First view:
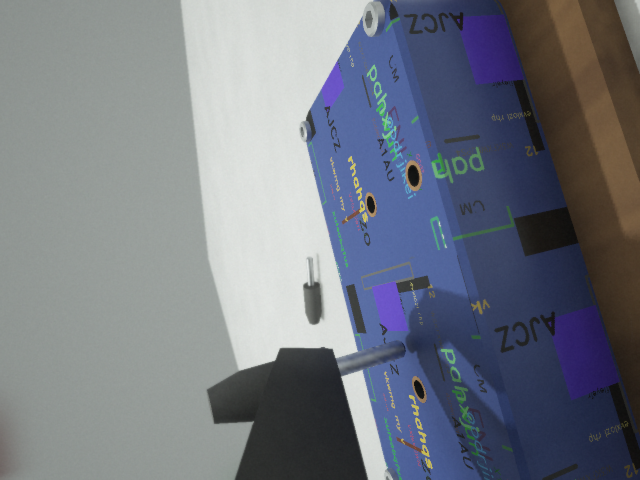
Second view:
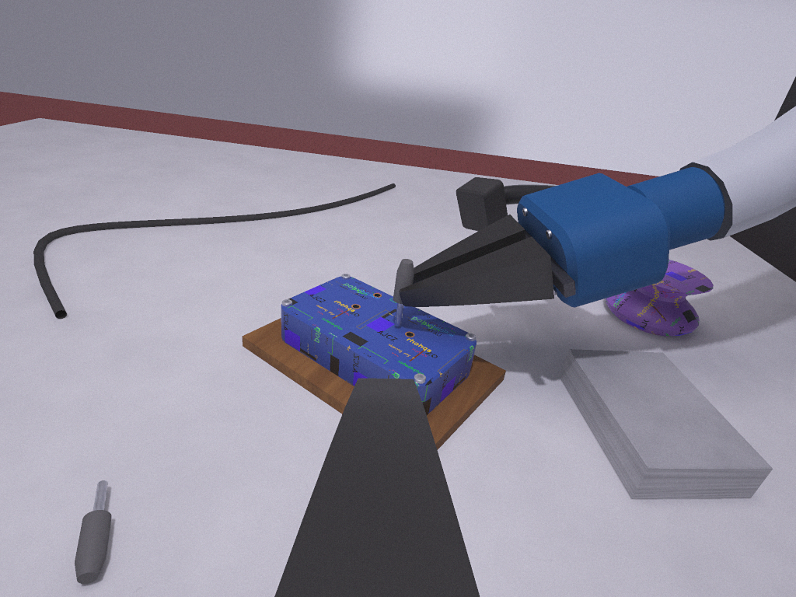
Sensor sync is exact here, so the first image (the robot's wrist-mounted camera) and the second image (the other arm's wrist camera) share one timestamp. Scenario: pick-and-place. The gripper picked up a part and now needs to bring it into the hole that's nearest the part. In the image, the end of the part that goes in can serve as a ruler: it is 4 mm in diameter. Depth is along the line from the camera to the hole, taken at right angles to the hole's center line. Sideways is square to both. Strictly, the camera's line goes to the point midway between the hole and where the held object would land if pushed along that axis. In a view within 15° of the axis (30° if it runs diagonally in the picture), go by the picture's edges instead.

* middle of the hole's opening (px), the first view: (419, 389)
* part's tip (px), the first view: (402, 347)
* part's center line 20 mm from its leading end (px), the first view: (320, 372)
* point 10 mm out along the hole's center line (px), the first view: (379, 402)
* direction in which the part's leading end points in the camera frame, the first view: [0.92, -0.19, 0.33]
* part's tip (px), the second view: (397, 325)
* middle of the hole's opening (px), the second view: (409, 334)
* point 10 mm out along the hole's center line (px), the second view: (411, 320)
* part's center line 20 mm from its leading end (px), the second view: (401, 296)
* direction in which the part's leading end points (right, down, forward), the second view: [-0.13, 0.87, 0.48]
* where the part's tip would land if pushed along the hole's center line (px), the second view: (397, 327)
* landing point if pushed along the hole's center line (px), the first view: (408, 346)
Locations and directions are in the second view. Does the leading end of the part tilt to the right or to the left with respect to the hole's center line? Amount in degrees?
left, 1 deg
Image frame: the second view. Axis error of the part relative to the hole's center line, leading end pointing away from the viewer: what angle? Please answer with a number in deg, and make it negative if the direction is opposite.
-1
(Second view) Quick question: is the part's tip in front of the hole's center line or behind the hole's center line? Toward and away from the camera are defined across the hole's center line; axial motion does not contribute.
behind
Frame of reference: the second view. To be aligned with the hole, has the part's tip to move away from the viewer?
no
